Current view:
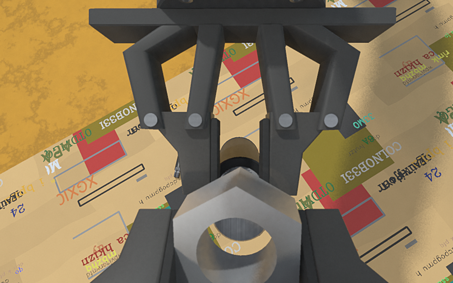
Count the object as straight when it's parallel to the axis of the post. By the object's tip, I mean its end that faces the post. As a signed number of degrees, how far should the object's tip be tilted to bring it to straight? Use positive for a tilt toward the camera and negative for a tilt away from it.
-6°
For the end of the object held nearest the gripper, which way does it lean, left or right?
left
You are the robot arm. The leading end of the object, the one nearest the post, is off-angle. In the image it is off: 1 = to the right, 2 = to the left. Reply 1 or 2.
1
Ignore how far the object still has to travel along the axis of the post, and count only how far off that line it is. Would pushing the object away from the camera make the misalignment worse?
Yes
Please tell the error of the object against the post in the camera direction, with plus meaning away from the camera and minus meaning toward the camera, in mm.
+1.9 mm
